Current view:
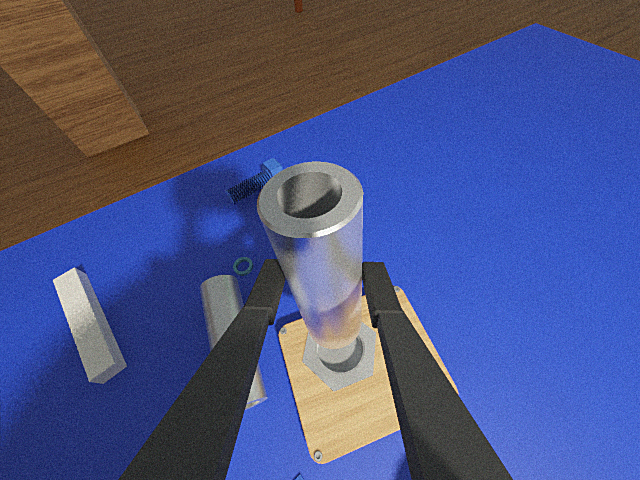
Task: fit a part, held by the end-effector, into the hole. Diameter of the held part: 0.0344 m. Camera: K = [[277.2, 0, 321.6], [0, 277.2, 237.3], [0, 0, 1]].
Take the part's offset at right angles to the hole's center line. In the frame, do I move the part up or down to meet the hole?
down

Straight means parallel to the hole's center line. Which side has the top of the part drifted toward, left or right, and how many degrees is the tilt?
Left, 4°

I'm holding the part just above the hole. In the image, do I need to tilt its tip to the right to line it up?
No

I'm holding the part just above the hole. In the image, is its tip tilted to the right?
Yes

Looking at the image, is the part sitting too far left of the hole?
Yes

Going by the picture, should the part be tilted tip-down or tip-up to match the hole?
tip-up
